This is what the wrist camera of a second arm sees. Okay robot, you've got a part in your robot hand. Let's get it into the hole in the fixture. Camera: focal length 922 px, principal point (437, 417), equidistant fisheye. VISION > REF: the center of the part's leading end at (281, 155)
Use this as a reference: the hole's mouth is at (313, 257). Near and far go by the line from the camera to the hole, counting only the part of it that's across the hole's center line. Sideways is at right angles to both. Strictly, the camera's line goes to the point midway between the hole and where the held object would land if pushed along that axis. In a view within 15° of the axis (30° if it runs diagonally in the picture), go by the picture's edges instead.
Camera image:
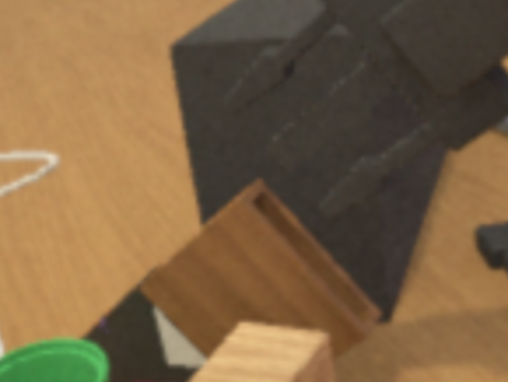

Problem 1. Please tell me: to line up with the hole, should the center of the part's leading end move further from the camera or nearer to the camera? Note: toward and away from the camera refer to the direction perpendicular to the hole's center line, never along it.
Further
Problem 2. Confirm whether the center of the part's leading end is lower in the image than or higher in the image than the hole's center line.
Higher
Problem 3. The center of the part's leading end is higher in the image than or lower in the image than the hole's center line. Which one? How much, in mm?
Higher, 20.2 mm
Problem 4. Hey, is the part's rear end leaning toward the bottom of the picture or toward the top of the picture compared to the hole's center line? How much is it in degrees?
0 degrees
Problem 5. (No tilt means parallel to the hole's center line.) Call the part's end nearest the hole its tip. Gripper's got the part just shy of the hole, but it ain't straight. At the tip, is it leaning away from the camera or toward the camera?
Away
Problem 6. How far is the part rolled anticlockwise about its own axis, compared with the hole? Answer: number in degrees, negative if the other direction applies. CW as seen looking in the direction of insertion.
0
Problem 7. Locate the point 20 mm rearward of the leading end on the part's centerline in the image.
(351, 98)
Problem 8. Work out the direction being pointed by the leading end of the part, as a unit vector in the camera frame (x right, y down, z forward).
[-0.72, 0.36, 0.59]
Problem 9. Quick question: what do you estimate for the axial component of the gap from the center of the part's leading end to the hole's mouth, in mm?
14.2 mm
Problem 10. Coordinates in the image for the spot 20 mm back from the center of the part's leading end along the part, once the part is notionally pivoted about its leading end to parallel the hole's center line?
(354, 95)
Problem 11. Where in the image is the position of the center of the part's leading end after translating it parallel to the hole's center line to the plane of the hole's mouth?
(235, 194)
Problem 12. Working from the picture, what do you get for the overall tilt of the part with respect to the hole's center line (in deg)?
4 degrees
